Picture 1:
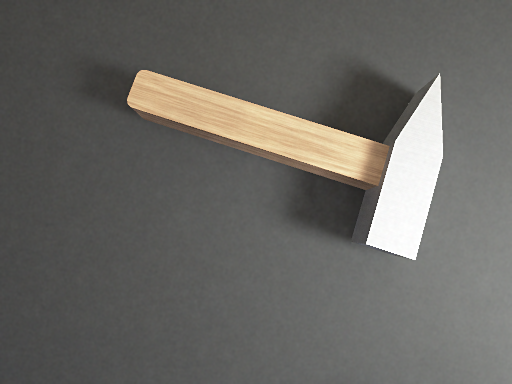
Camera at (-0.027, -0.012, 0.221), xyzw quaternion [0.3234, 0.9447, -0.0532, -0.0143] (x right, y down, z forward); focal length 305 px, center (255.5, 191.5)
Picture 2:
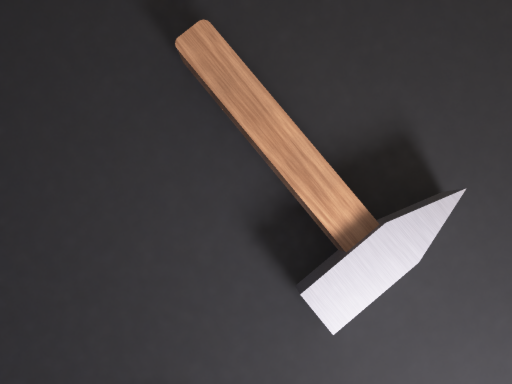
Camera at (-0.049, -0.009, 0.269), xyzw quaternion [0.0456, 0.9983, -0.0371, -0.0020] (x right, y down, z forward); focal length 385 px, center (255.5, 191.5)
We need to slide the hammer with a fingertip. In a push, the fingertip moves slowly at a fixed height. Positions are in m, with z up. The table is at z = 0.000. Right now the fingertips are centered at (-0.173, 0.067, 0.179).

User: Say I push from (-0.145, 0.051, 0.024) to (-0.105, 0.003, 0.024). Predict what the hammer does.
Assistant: It slides along with almost no turn.
